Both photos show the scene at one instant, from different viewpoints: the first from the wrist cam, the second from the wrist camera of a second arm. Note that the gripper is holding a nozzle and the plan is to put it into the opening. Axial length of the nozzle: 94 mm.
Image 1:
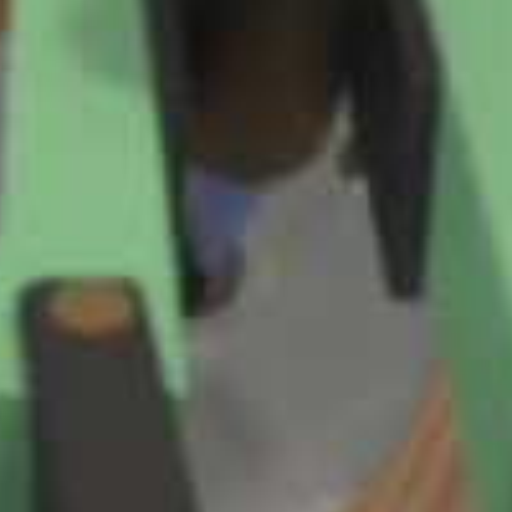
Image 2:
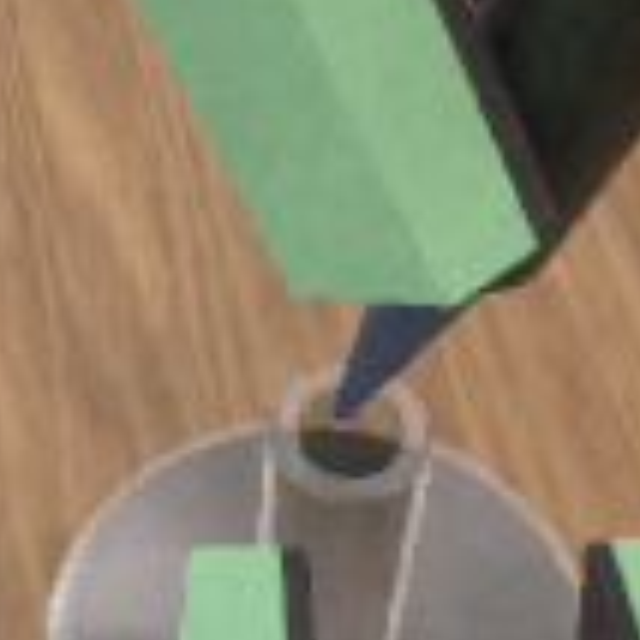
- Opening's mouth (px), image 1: (187, 262)
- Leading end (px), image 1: (209, 259)
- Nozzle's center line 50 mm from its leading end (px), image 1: (262, 40)
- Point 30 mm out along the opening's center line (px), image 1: (219, 245)
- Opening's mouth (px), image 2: (350, 431)
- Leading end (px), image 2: (341, 411)
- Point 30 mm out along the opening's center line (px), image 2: (376, 223)
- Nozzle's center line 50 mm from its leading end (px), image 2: (520, 135)
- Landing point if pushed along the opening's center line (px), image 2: (338, 440)
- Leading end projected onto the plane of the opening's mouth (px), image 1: (204, 261)

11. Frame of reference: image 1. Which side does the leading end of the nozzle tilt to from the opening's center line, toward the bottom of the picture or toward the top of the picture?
Down

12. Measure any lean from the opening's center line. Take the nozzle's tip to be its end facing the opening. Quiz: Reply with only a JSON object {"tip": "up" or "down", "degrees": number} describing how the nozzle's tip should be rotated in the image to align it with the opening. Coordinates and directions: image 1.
{"tip": "up", "degrees": 15}

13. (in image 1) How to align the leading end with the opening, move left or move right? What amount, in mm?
Left, 1.6 mm

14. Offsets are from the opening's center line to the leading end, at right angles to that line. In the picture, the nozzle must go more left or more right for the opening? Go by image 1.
More left
